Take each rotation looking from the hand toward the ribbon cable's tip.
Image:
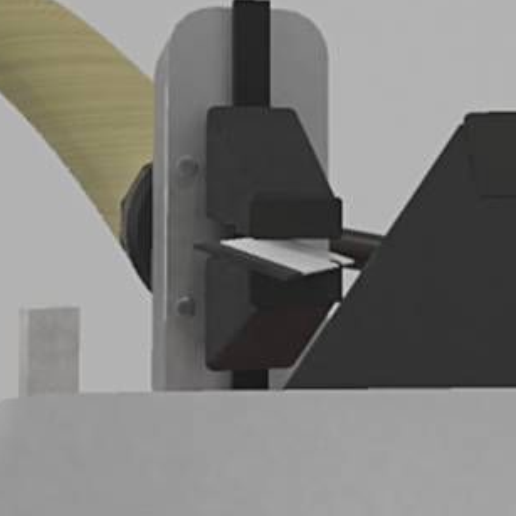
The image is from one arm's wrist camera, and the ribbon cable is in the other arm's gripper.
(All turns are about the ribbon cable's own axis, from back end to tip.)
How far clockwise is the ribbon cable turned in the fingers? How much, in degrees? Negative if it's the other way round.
-18
